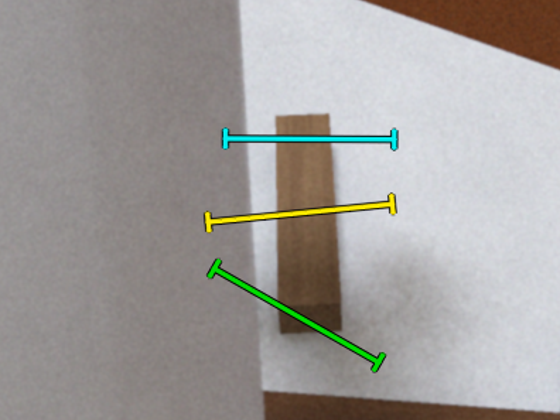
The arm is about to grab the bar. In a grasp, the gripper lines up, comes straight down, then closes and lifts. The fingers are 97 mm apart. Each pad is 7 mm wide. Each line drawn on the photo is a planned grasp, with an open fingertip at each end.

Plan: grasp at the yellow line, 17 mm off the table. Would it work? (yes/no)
yes
